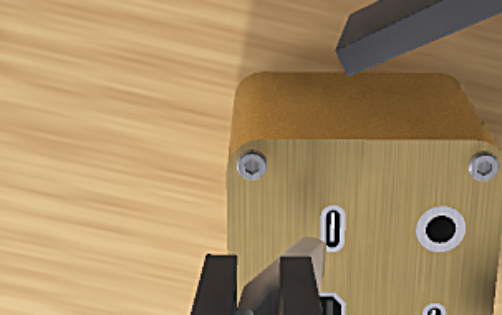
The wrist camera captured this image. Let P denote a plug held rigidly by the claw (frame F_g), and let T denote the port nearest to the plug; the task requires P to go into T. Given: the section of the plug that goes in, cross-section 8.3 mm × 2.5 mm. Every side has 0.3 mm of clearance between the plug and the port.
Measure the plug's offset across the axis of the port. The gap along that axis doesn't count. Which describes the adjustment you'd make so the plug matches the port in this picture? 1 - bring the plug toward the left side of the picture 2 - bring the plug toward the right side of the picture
2
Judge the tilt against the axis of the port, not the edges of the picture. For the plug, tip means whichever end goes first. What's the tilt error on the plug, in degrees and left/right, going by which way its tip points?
17° right
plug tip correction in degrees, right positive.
-17
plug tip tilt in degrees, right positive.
17
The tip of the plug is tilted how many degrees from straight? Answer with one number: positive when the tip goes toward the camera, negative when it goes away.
-11°
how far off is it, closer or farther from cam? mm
closer, 1 mm
